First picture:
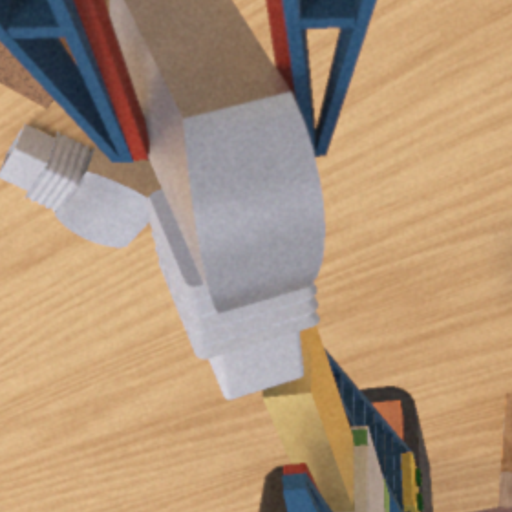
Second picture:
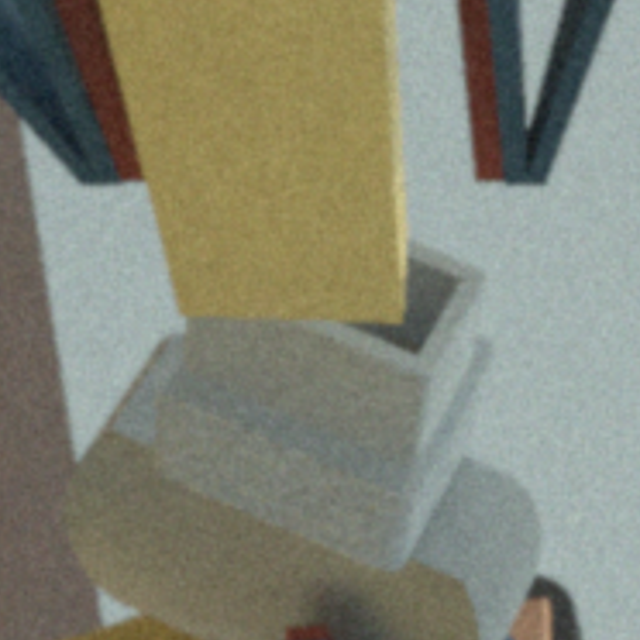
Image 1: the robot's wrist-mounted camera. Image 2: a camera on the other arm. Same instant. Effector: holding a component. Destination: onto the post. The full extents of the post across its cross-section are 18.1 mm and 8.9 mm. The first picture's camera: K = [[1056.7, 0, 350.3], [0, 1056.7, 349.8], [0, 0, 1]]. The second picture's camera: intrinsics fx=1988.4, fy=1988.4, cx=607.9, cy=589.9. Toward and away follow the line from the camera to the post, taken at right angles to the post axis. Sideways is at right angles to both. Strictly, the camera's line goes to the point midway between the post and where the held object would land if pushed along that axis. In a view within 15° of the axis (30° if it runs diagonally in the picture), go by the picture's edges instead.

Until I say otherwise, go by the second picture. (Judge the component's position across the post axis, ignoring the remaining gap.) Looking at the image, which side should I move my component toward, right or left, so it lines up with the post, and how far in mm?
Left, 3.8 mm
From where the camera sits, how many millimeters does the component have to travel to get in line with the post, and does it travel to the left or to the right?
3.8 mm, to the left
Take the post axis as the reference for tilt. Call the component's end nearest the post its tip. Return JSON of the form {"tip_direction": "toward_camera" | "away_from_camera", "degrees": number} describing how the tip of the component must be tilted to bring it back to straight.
{"tip_direction": "toward_camera", "degrees": 6.0}
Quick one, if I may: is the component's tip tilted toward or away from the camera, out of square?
Away
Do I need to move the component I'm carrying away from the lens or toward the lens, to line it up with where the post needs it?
I need to move it toward the lens.
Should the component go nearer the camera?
Yes
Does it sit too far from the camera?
Yes.
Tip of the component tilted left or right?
Right
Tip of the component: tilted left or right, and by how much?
Right by 8.9°
